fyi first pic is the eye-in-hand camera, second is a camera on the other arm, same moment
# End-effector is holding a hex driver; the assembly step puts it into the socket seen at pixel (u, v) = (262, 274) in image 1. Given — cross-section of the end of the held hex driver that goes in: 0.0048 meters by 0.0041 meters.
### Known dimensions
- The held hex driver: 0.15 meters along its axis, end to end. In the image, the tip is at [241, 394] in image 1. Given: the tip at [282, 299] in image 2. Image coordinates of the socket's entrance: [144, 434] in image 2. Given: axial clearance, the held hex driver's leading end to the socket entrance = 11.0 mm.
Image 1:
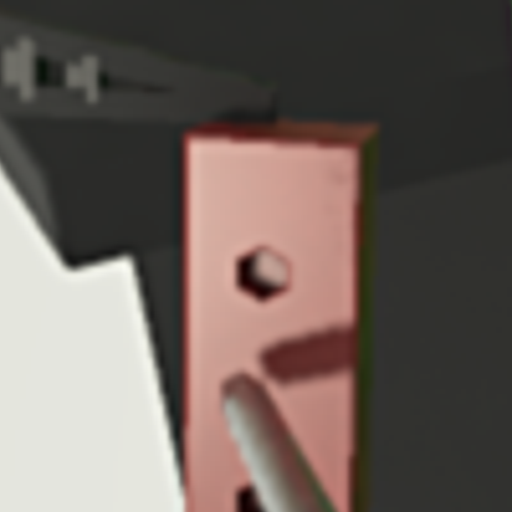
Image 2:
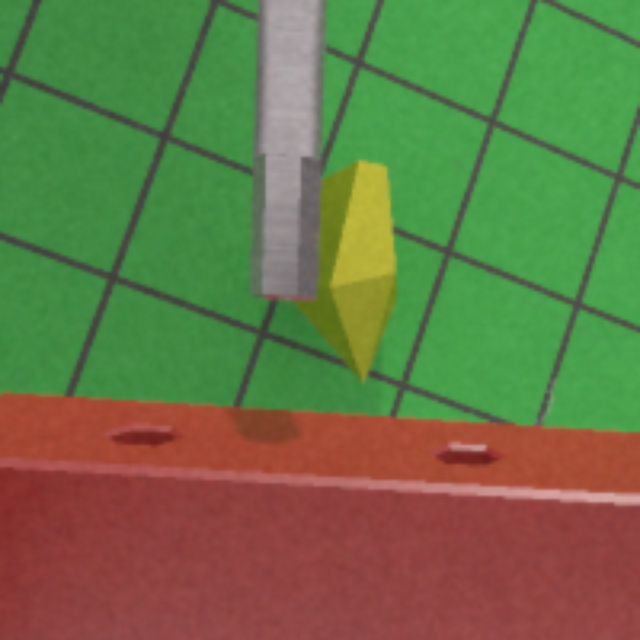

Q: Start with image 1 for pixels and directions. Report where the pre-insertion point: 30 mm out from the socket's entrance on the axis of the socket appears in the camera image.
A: [220, 321]
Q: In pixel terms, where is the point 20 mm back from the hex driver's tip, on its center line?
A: [262, 435]
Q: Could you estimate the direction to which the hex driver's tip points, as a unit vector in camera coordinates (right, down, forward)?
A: [-0.32, -0.24, 0.92]
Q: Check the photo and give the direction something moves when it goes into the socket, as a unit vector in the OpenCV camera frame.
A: [-0.10, -0.25, 0.96]
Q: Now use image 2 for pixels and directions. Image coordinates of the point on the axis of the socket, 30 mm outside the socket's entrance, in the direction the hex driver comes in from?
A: [135, 8]
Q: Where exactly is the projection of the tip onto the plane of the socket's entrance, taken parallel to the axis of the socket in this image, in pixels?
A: [281, 445]
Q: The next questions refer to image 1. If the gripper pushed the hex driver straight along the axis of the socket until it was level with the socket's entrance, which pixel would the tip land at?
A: [255, 374]
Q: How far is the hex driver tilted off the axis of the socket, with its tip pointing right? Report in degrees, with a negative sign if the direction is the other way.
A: -12
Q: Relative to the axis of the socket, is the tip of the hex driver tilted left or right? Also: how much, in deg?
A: 12° left
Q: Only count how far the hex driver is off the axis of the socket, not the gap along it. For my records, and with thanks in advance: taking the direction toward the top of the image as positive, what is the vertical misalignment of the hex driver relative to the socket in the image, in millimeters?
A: -10.0 mm
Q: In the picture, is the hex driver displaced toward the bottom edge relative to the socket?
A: Yes
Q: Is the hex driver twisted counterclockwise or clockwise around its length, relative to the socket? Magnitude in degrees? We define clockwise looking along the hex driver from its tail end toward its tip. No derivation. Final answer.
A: 1° counterclockwise
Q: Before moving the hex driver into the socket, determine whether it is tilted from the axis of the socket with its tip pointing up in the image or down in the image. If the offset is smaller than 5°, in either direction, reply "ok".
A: ok
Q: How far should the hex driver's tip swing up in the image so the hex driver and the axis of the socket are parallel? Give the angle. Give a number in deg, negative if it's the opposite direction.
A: 0
